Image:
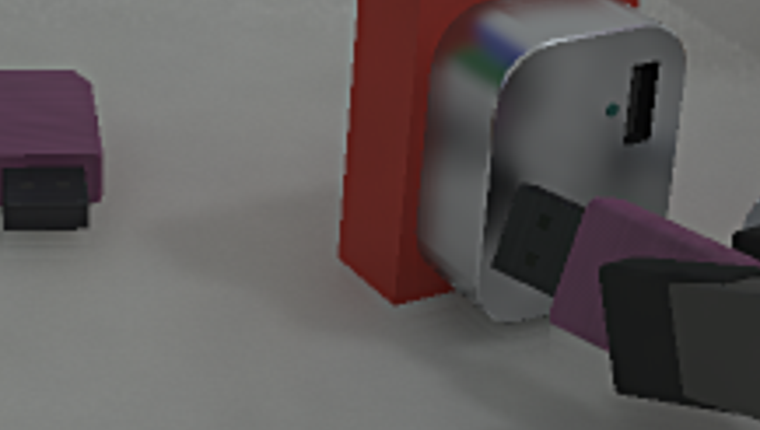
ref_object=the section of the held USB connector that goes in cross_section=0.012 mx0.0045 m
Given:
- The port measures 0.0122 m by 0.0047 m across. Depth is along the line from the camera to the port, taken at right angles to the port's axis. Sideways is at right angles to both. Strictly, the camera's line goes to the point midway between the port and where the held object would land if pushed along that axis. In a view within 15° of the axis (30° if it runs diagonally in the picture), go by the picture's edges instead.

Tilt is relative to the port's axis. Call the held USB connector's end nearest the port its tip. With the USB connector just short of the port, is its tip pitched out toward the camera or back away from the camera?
Out toward the camera

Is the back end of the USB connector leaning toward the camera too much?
No

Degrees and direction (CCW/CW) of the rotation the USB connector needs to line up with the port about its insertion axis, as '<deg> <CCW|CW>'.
22 CCW

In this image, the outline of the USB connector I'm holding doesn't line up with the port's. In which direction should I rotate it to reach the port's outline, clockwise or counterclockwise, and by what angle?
Counterclockwise, 22°.

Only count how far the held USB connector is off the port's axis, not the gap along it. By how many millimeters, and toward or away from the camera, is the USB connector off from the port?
9.5 mm toward the camera.

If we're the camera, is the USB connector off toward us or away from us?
toward us

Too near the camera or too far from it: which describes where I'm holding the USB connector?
Too near the camera.

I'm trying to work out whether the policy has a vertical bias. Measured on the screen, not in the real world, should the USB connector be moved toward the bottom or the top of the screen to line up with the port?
Top

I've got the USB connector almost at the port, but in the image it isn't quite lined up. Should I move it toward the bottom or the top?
top

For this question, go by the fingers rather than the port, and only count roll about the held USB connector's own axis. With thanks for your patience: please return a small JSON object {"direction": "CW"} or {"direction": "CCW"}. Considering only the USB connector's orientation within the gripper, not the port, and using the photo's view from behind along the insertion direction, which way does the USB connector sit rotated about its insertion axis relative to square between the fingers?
{"direction": "CW"}

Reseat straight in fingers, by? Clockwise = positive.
-22°

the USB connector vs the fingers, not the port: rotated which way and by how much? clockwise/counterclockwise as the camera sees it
clockwise, 22°

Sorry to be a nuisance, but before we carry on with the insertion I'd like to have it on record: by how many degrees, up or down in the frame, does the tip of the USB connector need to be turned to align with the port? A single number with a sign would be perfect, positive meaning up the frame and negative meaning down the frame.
+9°
